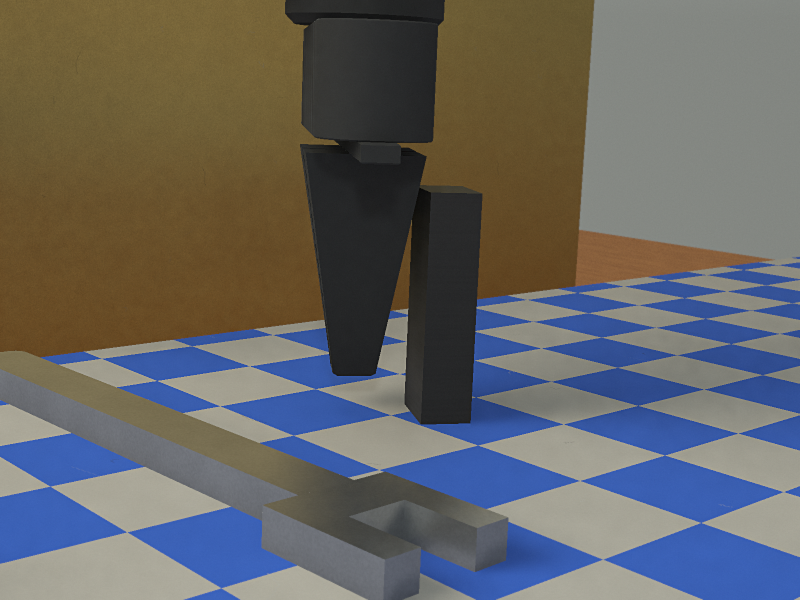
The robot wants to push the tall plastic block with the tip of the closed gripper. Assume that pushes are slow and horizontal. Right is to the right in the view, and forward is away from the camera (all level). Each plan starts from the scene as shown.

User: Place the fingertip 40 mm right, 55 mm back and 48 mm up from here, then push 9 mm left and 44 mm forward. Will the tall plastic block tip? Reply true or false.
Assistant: true

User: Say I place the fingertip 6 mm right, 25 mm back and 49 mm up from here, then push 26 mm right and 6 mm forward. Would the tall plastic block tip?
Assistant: Yes
